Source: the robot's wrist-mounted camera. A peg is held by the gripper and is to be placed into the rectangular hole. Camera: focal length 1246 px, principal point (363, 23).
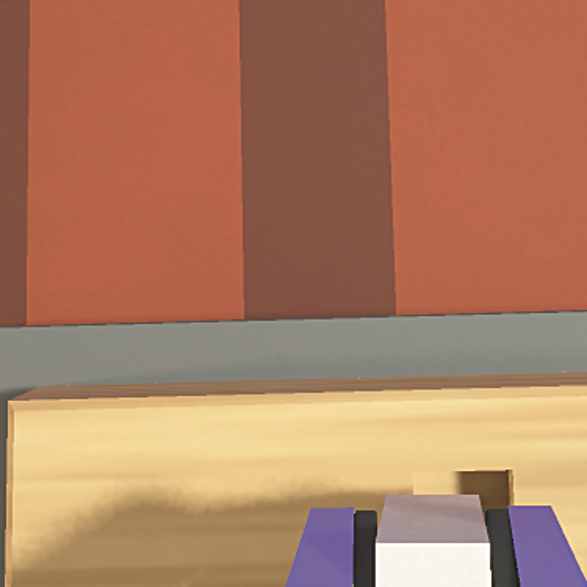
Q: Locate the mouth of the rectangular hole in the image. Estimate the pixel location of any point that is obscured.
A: (463, 501)
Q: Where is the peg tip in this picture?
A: (432, 520)
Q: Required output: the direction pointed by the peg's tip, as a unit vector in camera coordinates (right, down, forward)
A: [0.05, 0.21, 0.98]
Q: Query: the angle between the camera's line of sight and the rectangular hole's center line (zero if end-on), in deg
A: 12°
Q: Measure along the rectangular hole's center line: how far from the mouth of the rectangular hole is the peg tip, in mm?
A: Can't tell exactly from nearly end-on: probably 0 to 10 mm. A look from the side would help.
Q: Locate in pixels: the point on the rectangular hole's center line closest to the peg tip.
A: (467, 514)
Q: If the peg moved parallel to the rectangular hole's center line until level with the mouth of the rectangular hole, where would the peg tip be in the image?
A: (431, 507)
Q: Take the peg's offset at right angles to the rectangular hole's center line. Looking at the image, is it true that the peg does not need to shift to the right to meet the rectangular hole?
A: No
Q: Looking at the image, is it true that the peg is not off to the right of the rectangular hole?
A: Yes
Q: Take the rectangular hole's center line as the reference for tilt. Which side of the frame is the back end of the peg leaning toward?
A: Left
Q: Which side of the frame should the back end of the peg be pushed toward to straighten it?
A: Right
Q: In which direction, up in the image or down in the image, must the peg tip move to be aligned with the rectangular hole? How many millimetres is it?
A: up, 1 mm
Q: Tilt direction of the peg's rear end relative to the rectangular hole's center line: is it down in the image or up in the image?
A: up
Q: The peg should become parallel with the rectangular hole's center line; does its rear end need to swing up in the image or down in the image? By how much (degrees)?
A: down, 3°
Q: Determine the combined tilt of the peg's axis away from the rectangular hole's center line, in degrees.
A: 3°
